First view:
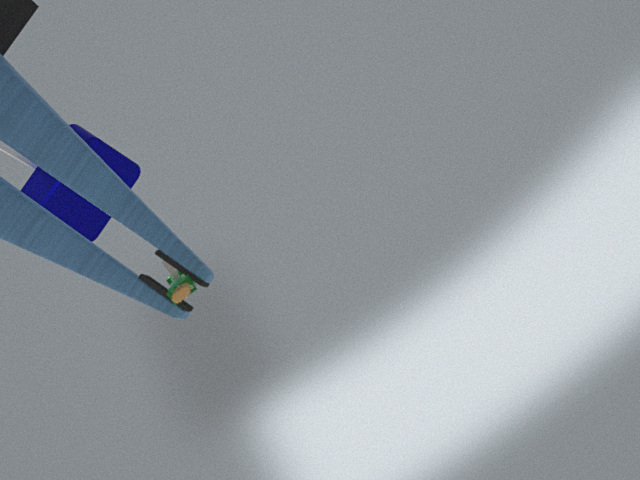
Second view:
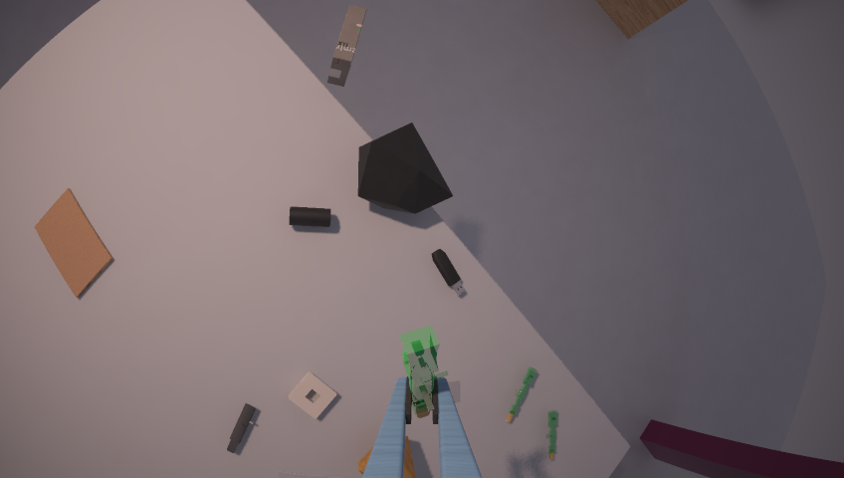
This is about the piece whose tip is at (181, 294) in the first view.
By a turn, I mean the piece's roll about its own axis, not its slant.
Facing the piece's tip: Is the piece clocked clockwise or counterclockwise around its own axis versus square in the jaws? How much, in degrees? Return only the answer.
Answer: Clockwise, 20°

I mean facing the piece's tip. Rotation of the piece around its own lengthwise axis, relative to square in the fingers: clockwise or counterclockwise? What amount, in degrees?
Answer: Clockwise, 20°
